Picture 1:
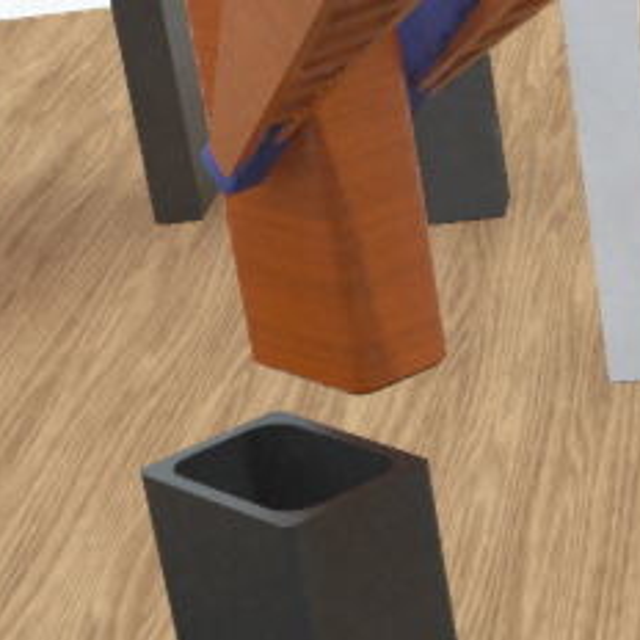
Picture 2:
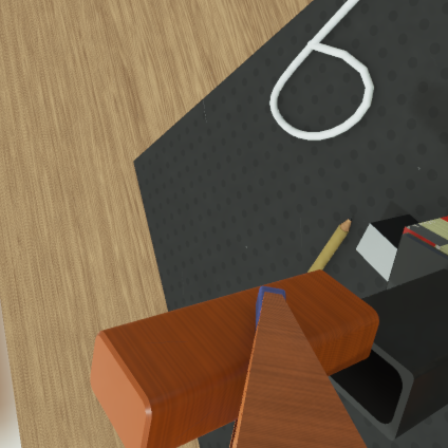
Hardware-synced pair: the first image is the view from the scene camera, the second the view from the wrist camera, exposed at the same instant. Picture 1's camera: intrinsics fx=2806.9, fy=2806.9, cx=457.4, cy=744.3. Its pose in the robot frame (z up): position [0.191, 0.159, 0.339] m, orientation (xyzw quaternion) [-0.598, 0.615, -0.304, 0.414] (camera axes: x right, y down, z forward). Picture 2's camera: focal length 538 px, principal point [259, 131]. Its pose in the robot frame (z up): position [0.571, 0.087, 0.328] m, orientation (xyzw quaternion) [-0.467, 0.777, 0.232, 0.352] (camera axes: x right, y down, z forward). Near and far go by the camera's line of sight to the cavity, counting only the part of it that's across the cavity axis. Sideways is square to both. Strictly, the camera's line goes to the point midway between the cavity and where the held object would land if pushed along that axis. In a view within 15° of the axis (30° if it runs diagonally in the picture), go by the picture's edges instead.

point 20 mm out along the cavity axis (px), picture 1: [256, 330]
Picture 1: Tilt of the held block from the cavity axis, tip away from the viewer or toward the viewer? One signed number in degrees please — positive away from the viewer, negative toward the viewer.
0
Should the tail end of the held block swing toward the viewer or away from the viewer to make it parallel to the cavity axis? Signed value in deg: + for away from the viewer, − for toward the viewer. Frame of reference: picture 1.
0
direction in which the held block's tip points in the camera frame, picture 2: [0.76, -0.03, 0.64]
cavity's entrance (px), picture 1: [282, 465]
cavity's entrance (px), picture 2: [359, 371]
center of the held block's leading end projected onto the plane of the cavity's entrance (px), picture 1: [357, 405]
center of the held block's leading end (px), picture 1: [349, 361]
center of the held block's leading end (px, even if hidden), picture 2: [342, 311]
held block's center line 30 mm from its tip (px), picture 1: [314, 158]
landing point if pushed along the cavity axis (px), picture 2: [356, 306]
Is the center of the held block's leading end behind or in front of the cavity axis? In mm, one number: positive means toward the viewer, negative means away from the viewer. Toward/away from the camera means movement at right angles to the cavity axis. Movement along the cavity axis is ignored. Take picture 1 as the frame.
-17.6
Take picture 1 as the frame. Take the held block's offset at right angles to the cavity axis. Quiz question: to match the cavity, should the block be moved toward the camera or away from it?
Toward it
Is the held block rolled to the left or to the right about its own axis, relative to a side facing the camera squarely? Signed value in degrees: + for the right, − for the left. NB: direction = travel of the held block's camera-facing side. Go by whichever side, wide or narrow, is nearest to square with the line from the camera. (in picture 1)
34
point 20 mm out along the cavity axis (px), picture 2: [317, 392]
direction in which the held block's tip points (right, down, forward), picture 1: [0.14, 0.87, 0.47]
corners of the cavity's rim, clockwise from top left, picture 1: [159, 468], [274, 418], [408, 463], [290, 517]
